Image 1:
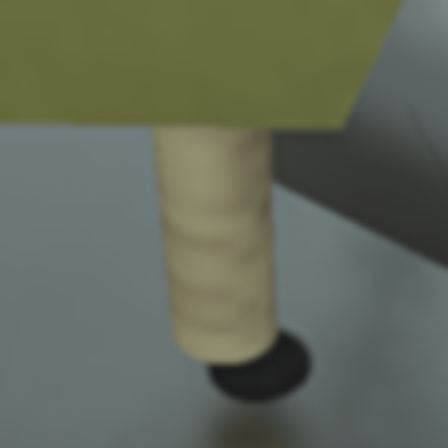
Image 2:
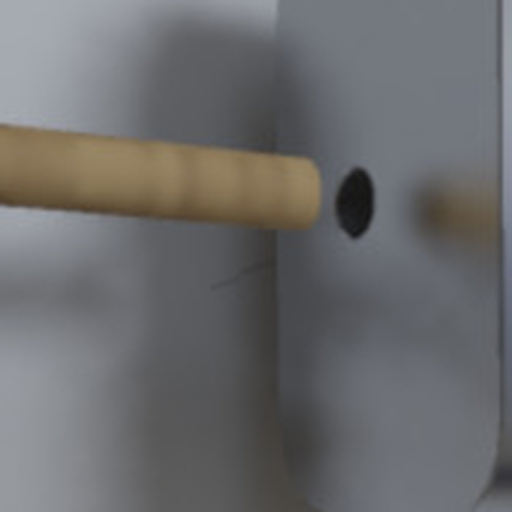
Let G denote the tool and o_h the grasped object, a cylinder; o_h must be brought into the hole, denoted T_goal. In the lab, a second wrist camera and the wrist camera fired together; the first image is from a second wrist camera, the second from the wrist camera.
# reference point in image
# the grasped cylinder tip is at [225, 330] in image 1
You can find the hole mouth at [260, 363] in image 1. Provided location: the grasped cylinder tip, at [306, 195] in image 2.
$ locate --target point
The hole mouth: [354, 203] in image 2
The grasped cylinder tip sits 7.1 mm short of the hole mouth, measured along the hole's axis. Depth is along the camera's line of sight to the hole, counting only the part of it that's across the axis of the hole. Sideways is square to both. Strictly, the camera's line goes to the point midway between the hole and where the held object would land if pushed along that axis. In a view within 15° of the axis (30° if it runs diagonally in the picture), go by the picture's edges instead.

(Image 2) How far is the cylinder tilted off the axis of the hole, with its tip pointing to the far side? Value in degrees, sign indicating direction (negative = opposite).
-5

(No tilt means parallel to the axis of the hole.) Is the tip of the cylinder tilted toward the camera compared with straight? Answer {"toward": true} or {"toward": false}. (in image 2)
{"toward": true}

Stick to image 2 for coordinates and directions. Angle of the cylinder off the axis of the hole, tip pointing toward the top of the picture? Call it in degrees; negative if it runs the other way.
+1

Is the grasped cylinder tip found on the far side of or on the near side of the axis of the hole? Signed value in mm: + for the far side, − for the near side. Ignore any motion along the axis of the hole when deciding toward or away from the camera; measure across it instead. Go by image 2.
-2.6

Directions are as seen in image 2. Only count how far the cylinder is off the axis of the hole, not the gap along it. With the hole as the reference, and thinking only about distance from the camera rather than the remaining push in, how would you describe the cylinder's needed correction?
Further from the camera
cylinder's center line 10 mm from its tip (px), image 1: [219, 238]
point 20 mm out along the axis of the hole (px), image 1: [235, 198]
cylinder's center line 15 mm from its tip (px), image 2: [153, 180]
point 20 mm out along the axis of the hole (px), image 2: [168, 180]
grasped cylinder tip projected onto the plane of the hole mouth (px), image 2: [368, 202]
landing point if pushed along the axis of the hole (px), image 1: [235, 384]
